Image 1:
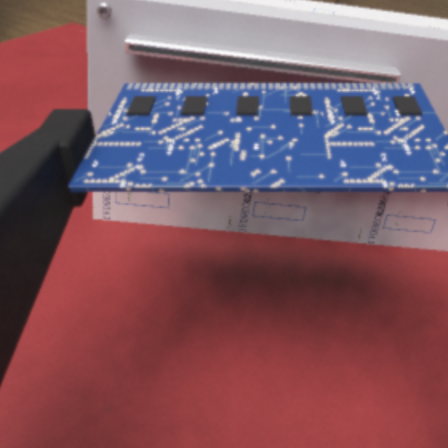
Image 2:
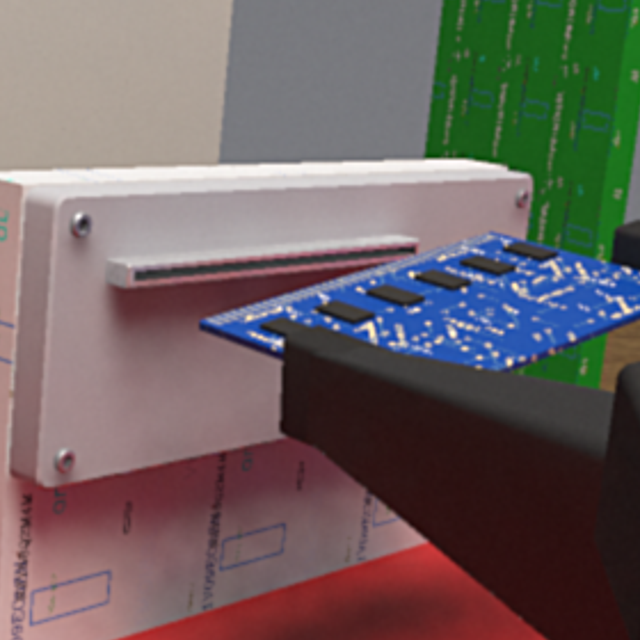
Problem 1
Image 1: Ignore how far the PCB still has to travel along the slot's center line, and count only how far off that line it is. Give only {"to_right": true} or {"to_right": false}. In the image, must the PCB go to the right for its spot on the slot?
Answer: {"to_right": false}
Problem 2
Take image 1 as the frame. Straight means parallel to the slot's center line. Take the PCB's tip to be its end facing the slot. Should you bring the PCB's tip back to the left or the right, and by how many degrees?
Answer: The left, 2.4°
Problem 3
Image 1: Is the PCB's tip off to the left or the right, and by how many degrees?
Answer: The right, 2.4°
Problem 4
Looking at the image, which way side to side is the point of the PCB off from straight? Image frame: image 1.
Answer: Right
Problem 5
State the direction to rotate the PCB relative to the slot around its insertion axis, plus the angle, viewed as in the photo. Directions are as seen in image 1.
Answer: clockwise, 8.4°
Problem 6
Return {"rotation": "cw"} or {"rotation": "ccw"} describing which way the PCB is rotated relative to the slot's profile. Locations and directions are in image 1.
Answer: {"rotation": "ccw"}
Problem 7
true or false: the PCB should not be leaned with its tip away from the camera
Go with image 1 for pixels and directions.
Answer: false
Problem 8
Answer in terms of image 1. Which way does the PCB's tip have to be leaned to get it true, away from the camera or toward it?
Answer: Away
